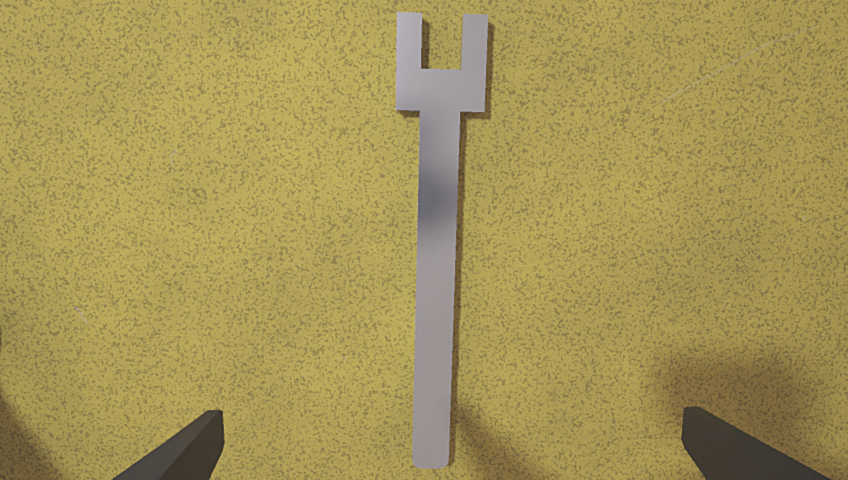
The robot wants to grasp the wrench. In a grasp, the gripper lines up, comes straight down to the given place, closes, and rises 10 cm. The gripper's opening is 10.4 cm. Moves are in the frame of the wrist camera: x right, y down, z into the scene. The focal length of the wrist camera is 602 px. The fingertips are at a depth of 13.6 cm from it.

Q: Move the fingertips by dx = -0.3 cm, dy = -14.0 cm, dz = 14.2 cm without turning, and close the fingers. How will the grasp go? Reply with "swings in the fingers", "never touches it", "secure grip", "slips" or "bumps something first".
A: swings in the fingers

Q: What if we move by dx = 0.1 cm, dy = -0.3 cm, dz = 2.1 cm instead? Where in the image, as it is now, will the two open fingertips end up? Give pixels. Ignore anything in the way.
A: (253, 390) and (651, 387)

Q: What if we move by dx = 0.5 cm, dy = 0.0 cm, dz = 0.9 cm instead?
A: (257, 414) and (686, 411)

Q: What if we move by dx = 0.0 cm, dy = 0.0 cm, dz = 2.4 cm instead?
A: (252, 399) and (643, 396)

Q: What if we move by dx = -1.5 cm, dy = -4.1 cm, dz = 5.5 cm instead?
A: (234, 242) and (562, 242)
